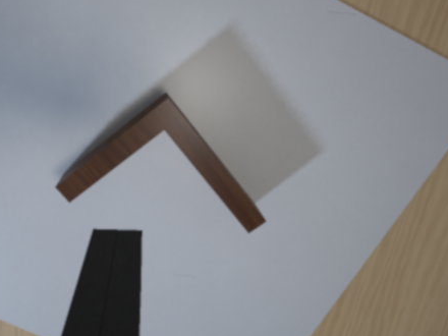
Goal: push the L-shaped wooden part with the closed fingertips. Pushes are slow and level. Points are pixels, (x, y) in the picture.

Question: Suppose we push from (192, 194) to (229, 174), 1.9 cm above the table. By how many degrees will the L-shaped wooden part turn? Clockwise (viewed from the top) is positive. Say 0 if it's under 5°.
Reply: -19
